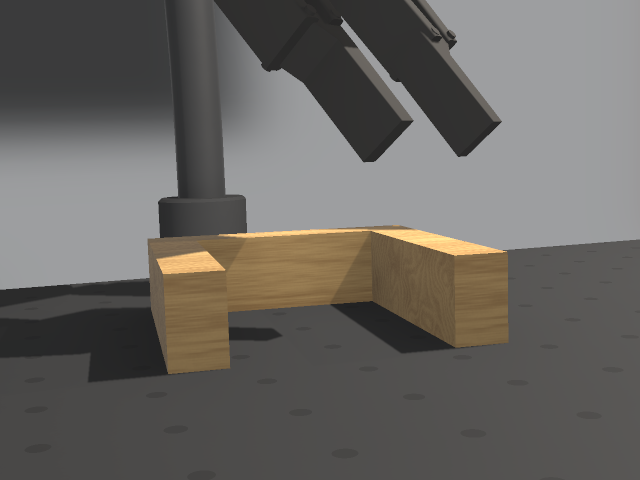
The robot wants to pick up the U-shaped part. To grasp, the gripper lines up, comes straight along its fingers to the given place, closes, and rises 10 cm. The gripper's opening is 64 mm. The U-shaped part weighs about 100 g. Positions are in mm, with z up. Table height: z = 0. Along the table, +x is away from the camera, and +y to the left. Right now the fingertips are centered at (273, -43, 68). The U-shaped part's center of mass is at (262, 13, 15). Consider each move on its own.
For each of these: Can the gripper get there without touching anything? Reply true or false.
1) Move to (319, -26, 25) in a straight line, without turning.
false
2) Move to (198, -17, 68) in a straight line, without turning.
true
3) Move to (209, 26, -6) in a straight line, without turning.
false
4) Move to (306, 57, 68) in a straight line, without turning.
true
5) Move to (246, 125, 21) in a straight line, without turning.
false
